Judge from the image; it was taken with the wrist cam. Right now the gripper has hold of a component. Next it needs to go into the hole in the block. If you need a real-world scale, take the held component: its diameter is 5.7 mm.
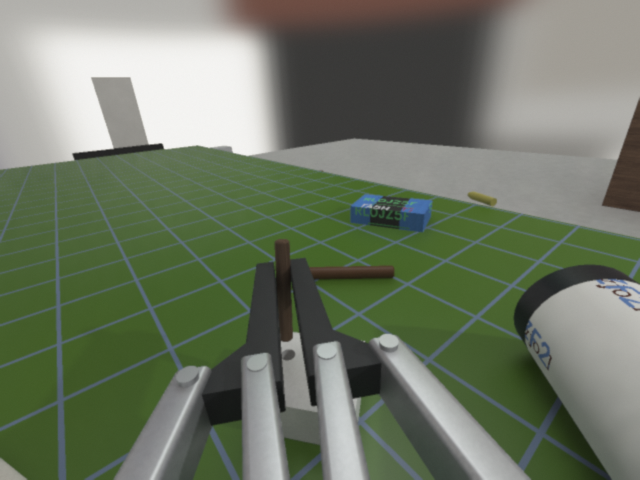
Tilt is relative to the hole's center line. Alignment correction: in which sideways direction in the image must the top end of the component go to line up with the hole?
Left
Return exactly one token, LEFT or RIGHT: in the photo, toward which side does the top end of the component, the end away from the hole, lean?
RIGHT
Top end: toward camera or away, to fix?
toward
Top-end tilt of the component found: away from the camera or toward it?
The top end is tilted 11° away from the camera.
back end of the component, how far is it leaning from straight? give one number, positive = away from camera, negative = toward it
+11°
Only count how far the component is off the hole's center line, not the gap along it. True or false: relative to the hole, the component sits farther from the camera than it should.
True
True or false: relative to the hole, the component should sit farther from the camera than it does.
False
